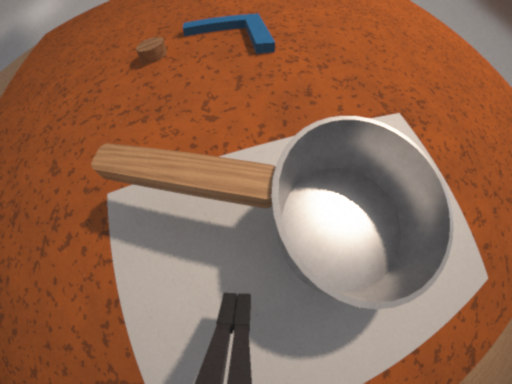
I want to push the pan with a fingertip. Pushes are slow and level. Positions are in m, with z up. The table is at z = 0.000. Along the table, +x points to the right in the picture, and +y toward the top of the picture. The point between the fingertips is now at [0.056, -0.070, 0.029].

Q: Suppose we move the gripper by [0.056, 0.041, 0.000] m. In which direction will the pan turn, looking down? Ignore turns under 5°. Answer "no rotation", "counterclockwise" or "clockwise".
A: no rotation

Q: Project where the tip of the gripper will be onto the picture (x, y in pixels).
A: [327, 230]

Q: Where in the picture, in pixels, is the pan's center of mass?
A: [343, 215]
